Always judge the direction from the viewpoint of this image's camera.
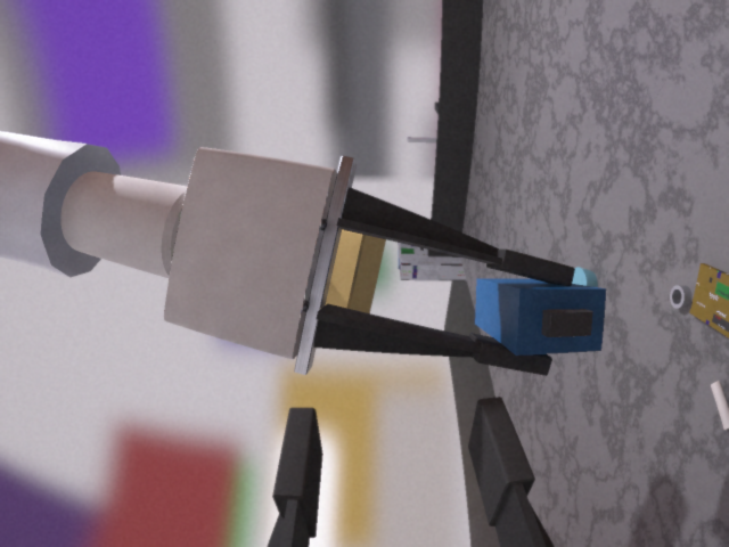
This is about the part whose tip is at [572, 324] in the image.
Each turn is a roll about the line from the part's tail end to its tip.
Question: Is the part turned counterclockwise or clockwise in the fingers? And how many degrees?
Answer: Counterclockwise, 12 degrees
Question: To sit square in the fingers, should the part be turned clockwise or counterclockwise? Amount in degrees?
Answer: Clockwise, 12 degrees
